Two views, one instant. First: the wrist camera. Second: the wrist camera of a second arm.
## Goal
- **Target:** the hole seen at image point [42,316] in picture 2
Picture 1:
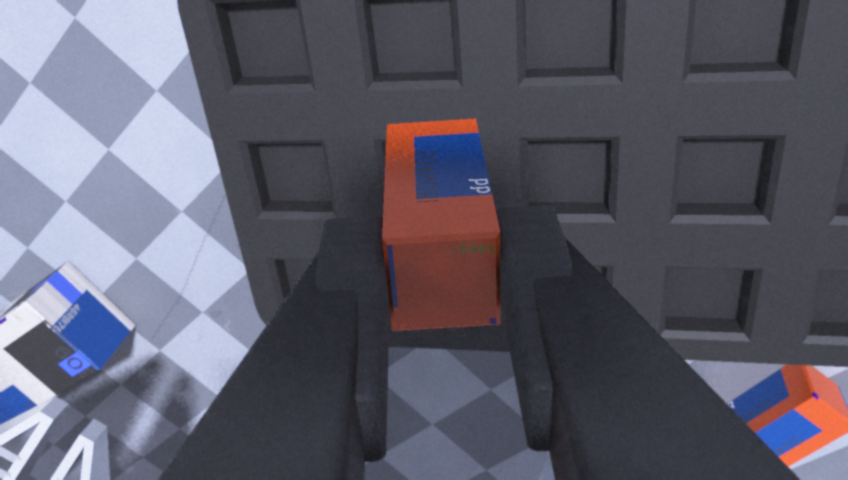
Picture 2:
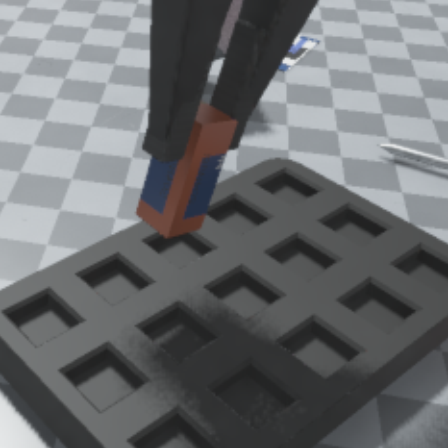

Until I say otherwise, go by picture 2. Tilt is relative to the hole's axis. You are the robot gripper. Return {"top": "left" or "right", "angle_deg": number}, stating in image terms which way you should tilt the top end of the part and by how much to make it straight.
{"top": "left", "angle_deg": 9}
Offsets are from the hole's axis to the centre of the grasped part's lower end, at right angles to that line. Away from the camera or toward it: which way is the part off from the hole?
away
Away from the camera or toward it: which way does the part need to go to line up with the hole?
toward
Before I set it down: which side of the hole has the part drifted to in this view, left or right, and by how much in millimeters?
Right, 38 millimeters
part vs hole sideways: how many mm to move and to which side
38 mm, left
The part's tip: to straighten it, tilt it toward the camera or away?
Away, by 8°.
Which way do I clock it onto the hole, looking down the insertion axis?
Counterclockwise
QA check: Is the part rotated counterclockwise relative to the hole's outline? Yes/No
No
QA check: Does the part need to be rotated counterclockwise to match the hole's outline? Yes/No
Yes
